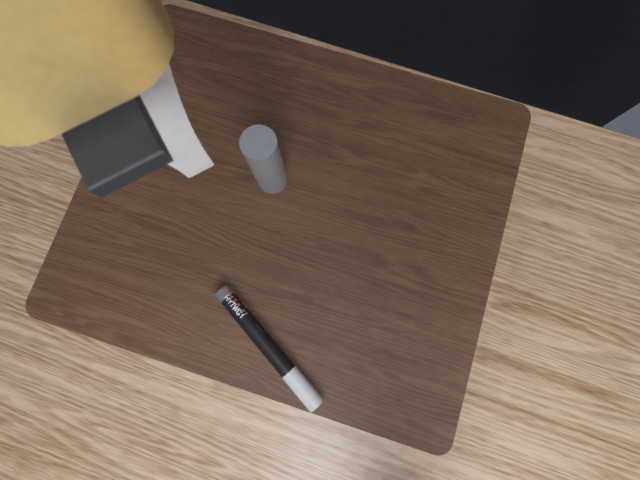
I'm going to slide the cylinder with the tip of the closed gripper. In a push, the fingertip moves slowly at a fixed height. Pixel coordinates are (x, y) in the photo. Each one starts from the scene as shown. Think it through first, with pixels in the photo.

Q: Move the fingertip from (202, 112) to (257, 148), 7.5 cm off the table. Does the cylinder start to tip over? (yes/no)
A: Center of mass: (266, 163)
The push is 7.5 cm up, and the edge of the base is 1.5 cm past the center of mass.
Tipping takes table friction over about 0.2, and most tables have more.
Answer: yes

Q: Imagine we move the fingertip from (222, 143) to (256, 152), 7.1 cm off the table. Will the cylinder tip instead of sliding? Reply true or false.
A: Center of mass: (266, 163)
The push is 7.1 cm up, and the edge of the base is 1.5 cm past the center of mass.
Tipping takes table friction over about 0.2, and most tables have more.
Answer: true
